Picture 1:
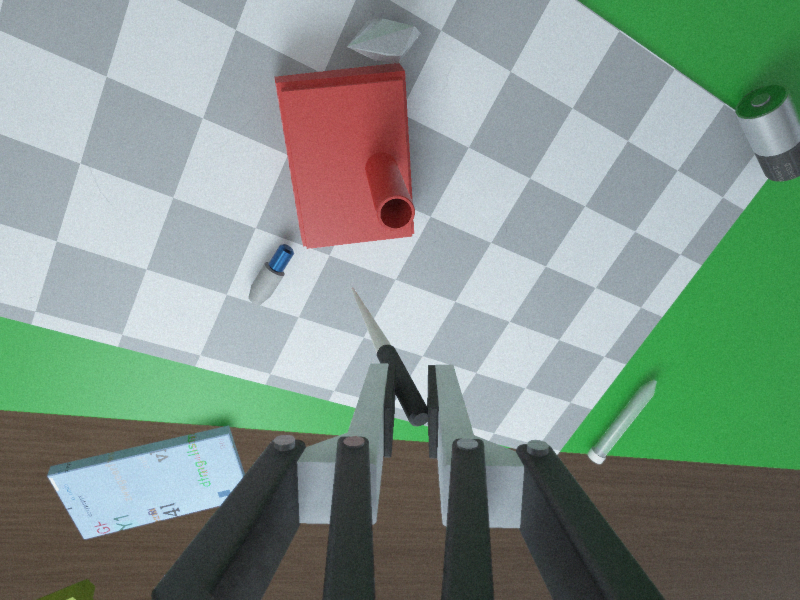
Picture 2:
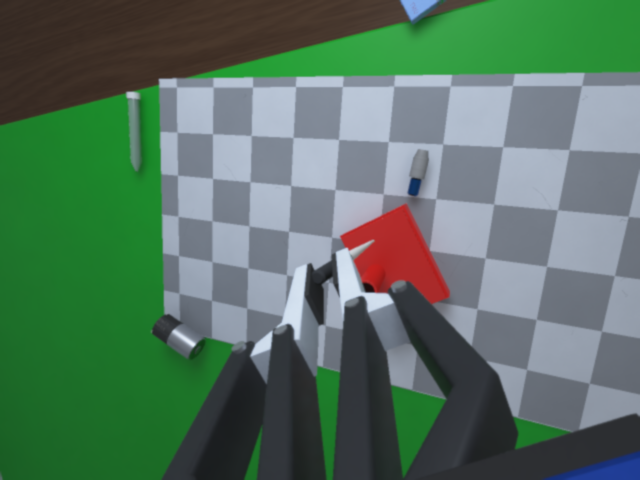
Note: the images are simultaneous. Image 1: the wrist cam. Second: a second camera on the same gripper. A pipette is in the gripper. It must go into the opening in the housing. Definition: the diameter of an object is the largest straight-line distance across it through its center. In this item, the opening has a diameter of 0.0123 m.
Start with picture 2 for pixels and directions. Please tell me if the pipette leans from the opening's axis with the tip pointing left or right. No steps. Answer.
Right
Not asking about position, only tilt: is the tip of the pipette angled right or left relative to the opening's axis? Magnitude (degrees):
Right, 10°
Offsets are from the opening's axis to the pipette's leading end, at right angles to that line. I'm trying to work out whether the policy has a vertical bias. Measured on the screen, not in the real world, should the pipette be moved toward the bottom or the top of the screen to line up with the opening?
Bottom
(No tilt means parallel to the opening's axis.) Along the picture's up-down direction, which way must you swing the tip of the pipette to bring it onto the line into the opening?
Downward
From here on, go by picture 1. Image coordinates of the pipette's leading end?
(352, 288)
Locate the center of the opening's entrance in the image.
(396, 213)
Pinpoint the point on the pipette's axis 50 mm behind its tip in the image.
(389, 359)
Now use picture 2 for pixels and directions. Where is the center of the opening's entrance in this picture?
(365, 291)
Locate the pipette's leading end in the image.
(373, 240)
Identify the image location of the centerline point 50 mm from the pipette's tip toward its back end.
(343, 260)
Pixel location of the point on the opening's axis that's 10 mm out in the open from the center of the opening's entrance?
(362, 296)
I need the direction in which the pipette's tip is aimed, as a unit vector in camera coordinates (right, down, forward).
[0.42, -0.19, 0.89]
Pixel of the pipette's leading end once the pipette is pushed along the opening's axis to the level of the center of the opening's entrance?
(374, 239)
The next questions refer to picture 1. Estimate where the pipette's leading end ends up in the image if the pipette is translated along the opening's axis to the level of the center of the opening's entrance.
(351, 282)
